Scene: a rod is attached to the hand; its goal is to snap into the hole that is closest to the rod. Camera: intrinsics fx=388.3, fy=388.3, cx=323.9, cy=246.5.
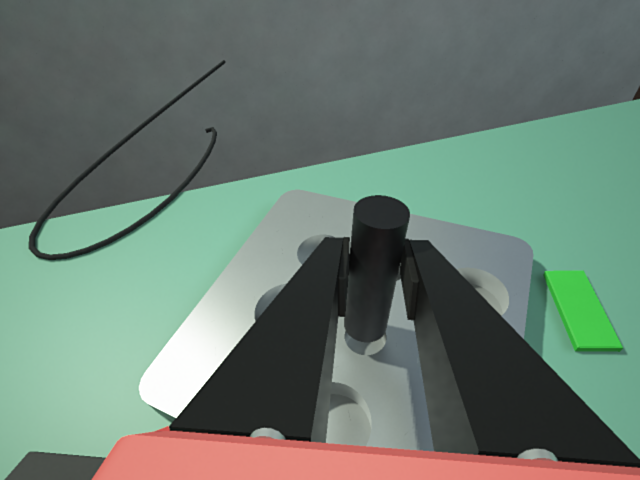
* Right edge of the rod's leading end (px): [386, 325]

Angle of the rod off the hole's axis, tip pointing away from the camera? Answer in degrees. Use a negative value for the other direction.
-5.5

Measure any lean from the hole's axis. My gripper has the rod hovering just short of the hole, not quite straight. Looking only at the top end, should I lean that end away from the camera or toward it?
Toward the camera.
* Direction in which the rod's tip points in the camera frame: [-0.02, 0.74, 0.67]
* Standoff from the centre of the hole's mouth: 11 mm
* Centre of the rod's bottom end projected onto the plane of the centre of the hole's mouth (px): [365, 336]

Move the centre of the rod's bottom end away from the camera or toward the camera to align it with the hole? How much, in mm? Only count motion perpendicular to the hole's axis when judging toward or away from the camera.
0 mm
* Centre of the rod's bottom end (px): [365, 324]
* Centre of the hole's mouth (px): [365, 336]
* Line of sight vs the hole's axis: 29.9 degrees
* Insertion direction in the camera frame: [0.08, 0.68, 0.73]

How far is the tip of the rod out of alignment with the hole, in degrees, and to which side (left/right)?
5.6 degrees, left

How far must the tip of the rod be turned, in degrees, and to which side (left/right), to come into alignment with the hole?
5.6 degrees, right
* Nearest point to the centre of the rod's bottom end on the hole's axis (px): [365, 323]
